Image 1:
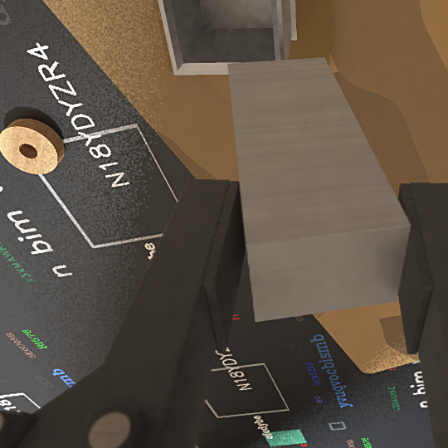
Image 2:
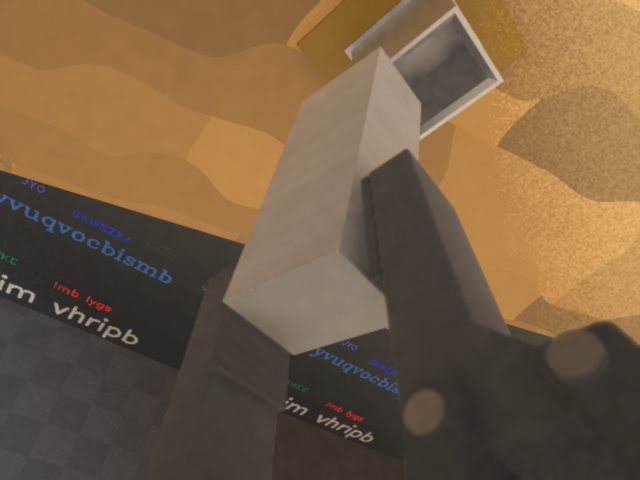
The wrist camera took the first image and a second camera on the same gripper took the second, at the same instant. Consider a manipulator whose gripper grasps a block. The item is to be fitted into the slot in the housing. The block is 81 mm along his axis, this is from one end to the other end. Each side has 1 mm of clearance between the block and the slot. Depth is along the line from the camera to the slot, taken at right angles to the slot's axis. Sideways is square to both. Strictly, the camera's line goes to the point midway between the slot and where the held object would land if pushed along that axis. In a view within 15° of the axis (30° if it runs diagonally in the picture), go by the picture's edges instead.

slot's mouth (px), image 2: (429, 84)
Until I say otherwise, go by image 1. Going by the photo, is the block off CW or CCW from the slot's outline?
It's off 2° CW.
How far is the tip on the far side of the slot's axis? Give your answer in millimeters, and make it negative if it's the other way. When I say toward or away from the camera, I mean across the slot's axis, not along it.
7.3
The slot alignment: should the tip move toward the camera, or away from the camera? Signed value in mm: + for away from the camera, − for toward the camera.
-7.3
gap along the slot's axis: 15.1 mm
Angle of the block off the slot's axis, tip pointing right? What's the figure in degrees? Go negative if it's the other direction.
-11
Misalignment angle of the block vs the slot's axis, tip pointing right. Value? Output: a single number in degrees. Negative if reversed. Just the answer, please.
-11
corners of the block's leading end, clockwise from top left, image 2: (302, 100), (380, 46), (421, 103), (344, 148)
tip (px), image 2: (360, 102)
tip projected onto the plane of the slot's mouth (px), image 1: (281, 74)
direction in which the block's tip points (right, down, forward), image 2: [0.17, -0.71, 0.69]
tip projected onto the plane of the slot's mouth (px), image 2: (358, 84)
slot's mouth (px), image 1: (223, 29)
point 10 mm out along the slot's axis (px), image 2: (434, 95)
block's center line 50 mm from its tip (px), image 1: (303, 182)
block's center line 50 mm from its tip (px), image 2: (336, 206)
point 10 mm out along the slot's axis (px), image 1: (218, 40)
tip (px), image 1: (278, 92)
